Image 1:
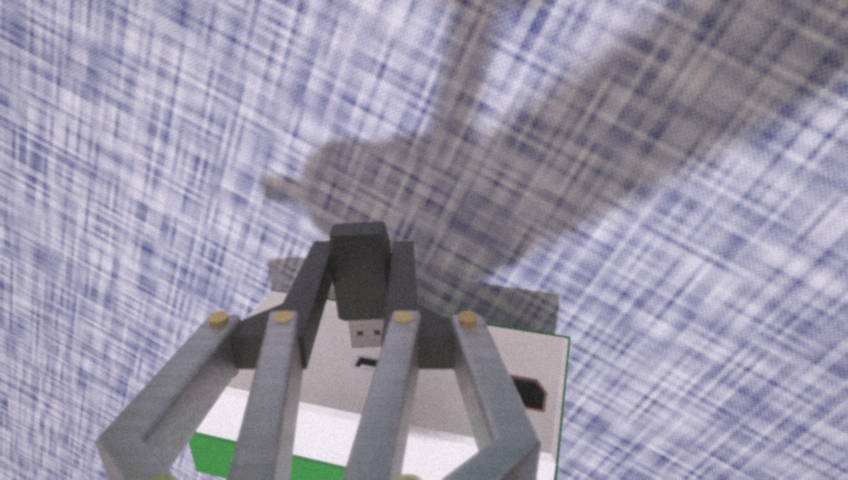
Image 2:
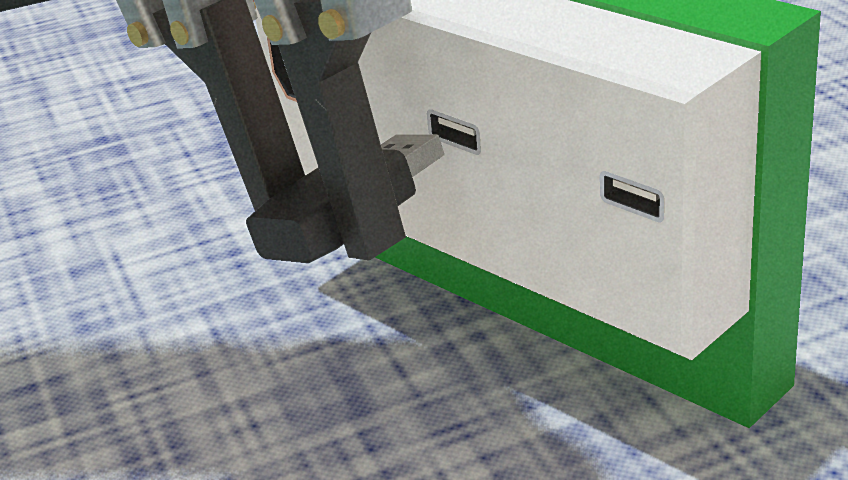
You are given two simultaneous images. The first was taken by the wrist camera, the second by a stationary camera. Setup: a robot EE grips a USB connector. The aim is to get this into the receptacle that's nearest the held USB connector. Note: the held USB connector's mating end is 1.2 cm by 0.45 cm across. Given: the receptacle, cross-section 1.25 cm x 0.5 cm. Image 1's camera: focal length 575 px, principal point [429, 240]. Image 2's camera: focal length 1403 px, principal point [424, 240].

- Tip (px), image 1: [371, 343]
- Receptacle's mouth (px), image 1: [375, 364]
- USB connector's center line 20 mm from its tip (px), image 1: [364, 289]
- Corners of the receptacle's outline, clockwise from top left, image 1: [360, 356], [395, 363], [390, 373], [354, 366]
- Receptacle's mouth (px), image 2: [453, 131]
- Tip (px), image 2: [420, 144]
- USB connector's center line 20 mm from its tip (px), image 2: [353, 189]
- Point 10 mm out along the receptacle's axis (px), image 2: [420, 151]
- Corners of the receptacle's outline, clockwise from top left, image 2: [430, 112], [476, 129], [477, 151], [432, 134]
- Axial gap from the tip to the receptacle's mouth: 9.8 mm
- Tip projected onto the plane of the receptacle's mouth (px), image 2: [453, 124]
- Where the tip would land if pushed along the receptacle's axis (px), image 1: [372, 367]
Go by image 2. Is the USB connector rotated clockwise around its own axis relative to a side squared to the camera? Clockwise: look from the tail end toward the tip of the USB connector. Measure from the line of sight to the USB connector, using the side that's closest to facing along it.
Yes
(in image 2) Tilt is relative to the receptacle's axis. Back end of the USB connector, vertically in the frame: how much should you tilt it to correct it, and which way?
3°, up
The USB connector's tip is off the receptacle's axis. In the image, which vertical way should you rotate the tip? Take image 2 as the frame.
Down
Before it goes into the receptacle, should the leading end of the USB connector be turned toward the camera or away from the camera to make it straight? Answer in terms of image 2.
toward
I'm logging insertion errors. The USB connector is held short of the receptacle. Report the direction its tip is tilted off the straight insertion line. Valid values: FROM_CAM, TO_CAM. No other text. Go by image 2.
FROM_CAM
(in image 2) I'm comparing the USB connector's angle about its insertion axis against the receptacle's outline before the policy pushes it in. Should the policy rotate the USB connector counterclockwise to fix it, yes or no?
No.
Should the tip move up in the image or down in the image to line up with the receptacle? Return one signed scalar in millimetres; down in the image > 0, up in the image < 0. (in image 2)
1.3
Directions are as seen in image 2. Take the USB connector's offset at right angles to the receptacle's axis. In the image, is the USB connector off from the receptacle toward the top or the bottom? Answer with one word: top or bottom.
top
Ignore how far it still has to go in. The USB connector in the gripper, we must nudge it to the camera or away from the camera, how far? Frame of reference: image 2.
Away from the camera, 1.2 mm.
